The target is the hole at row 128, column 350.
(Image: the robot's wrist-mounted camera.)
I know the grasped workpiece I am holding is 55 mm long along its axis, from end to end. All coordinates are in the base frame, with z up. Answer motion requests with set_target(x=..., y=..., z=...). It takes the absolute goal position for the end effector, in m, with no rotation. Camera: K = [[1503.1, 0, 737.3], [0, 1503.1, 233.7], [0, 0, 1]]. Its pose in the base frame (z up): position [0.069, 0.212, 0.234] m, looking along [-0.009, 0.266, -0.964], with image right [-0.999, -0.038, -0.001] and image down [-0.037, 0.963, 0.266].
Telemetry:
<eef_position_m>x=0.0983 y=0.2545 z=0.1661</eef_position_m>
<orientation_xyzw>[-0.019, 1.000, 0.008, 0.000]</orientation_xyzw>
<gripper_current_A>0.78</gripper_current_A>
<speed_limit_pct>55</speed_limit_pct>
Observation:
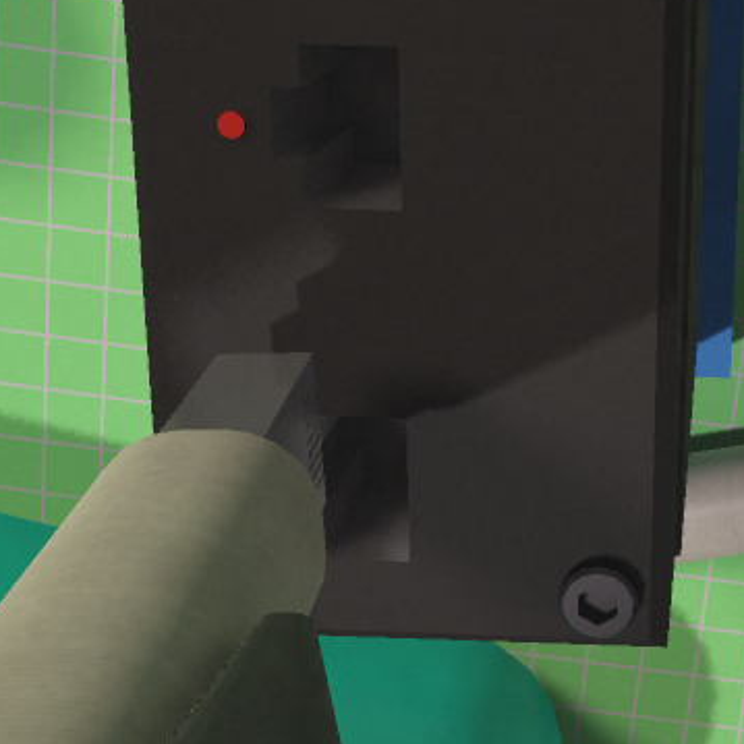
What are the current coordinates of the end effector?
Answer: x=0.0983 y=0.2545 z=0.1661

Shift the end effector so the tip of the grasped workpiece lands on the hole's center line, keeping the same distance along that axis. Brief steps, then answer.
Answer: Now at x=0.0983 y=0.2545 z=0.1661
Move by x=-0.0038 y=-0.0200 z=0.0000
x: 0.0983 - 0.0038 = 0.0945
y: 0.2545 - 0.0200 = 0.2345
z: 0.1661 + 0.0000 = 0.1661
=> set_target(x=0.0945, y=0.2345, z=0.1661)

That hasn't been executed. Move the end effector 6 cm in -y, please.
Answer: set_target(x=0.0983, y=0.1945, z=0.1661)
